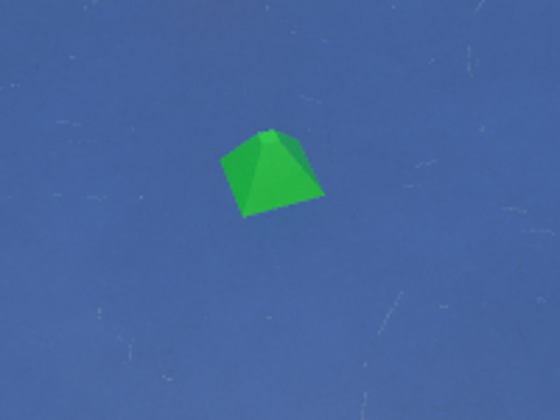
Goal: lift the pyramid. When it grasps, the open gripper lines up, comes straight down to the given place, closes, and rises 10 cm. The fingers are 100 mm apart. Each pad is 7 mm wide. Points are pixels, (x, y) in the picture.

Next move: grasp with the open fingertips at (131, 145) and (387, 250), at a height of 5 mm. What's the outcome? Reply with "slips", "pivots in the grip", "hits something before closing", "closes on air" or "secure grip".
slips
